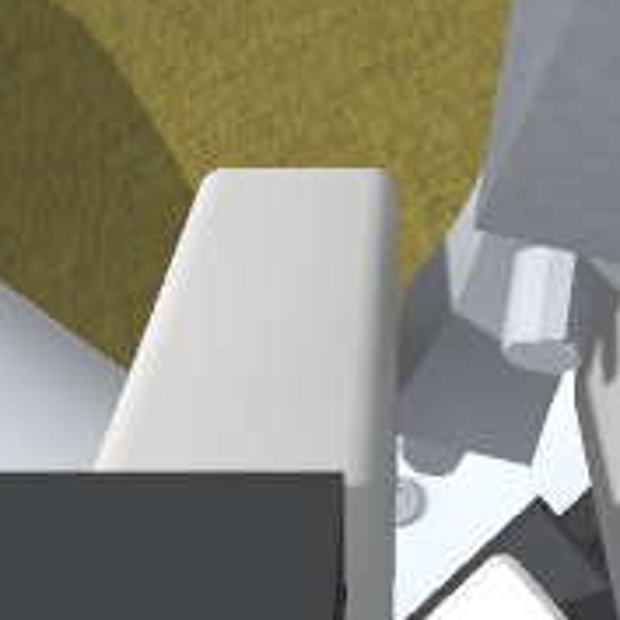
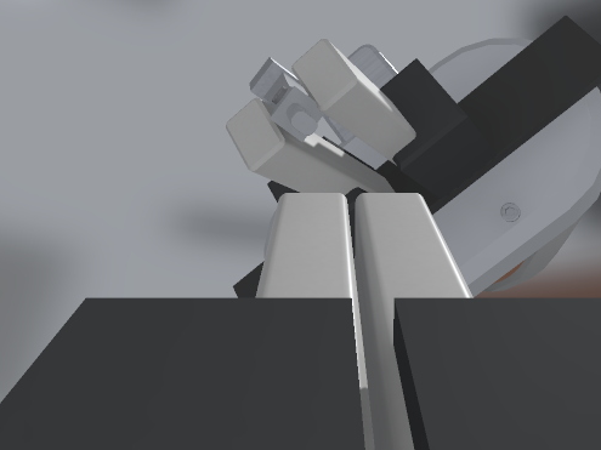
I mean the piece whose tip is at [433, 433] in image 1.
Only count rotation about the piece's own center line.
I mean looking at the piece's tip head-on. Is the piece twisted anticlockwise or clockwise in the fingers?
anticlockwise

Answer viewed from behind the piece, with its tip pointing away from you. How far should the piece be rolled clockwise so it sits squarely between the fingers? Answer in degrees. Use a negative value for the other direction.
-10

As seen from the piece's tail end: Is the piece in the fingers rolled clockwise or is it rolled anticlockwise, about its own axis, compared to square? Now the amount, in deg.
10° clockwise

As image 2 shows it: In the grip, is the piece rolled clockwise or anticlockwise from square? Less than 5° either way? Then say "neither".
anticlockwise
